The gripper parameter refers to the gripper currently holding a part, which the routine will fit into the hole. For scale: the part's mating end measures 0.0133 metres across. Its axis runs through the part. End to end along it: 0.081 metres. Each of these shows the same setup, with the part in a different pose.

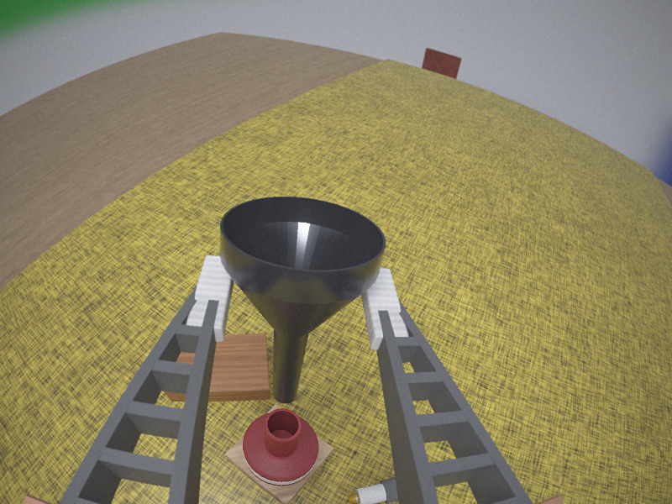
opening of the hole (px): [283, 424]
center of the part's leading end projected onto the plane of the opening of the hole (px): [282, 413]

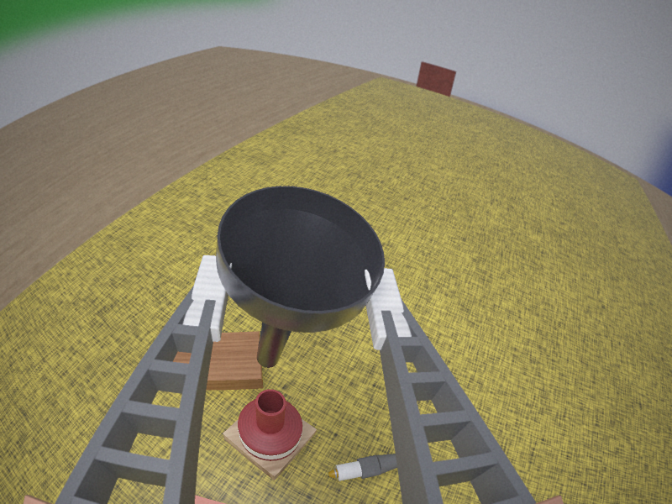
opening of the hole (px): [270, 402]
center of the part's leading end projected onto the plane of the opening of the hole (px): [266, 403]

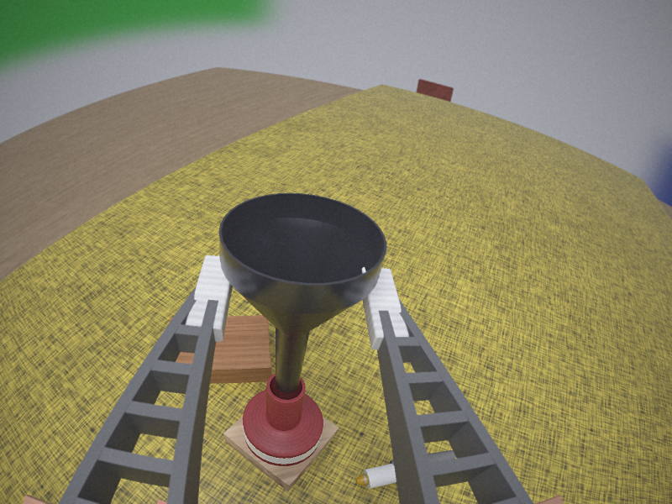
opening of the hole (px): [286, 385]
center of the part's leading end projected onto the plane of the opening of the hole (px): [287, 386]

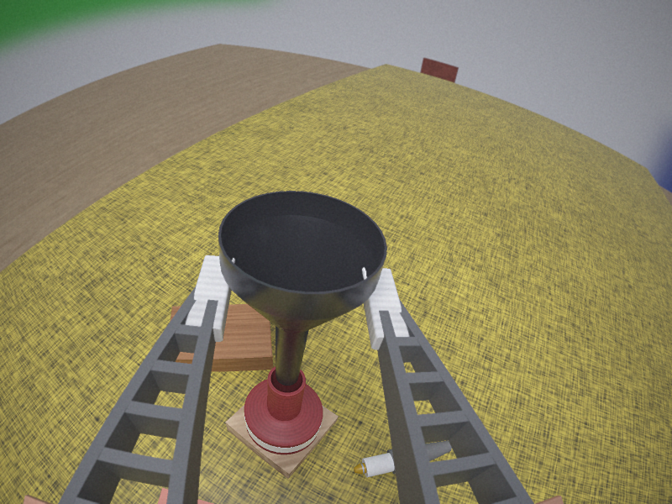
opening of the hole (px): [286, 378]
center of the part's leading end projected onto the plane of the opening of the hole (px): [286, 378]

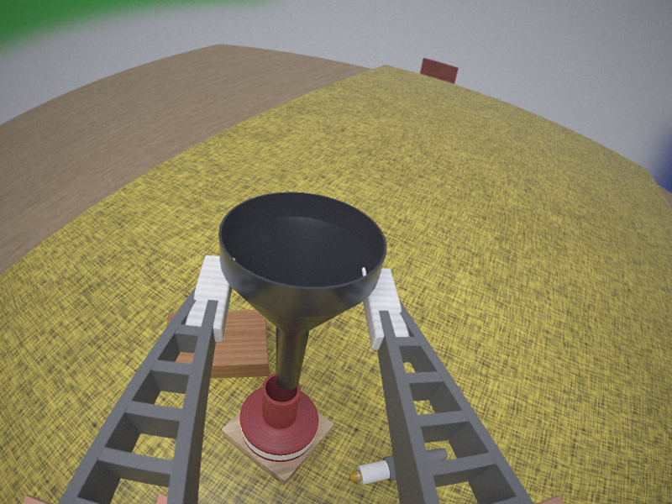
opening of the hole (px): [281, 388]
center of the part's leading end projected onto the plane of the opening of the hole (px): [286, 386]
